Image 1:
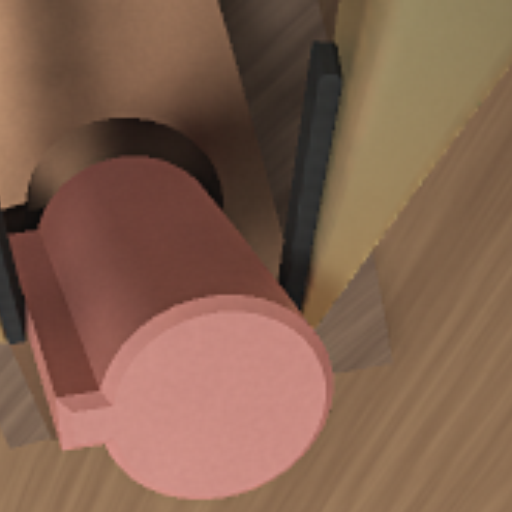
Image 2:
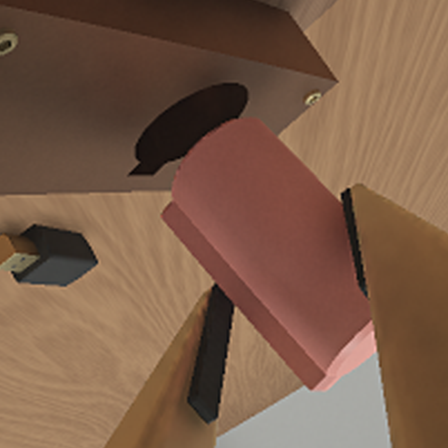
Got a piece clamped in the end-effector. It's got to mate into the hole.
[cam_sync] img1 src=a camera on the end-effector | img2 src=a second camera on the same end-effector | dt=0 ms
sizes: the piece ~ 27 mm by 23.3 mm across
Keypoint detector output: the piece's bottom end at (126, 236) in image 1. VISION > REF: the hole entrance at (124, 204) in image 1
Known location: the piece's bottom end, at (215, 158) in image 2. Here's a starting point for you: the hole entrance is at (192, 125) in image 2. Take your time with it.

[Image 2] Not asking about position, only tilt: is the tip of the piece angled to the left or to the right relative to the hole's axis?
Left
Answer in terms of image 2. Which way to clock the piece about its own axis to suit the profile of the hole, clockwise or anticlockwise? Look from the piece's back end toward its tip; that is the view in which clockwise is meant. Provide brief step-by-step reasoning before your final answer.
Across its tip, its midline runs from (174, 203) to (258, 113)
Matched to the hole, that would run from (181, 204) to (251, 110)
So it's rolled about 14° clockwise
Answer: Anticlockwise
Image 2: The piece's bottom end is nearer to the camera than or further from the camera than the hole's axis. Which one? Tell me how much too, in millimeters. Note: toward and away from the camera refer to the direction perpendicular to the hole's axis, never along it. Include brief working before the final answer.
Image 2: tip at (215, 158), hole at (192, 125)
Image 1: tip at (126, 236), hole at (124, 204)
Let g be the gap along the axis, d the offset away from image 2's camera, and s the offset to the right in image 2
s ≈ 0.5 mm
In image 2 it looks 8.0 mm out along the axis: 0.92 g + 0.4 d = 8.0
In image 1 it looks 4.3 mm out along the axis: 0.4 g + 0.9 d + 0.18 s = 4.3
Solving: g = 8.3 mm, d = 1.0 mm
Answer: Further, 1.0 mm
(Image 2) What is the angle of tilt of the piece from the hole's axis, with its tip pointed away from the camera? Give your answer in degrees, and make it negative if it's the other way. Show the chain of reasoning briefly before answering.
If it were straight, the piece would be seen about 70° from end-on
It's seen about 64° from end-on
Its back end leans 70 - 64 = 6° nearer to the camera, so its tip points further from the camera
Answer: 6
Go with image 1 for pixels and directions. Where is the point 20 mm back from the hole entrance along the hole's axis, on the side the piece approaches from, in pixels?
(125, 267)
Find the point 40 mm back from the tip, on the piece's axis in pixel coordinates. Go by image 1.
(203, 373)
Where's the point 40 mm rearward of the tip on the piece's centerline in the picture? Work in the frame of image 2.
(353, 307)
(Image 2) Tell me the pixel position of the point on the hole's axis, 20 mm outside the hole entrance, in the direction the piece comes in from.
(243, 208)
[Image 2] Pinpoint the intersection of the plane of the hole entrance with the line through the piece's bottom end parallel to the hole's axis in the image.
(195, 125)
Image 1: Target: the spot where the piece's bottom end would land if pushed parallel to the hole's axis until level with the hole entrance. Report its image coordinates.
(126, 211)
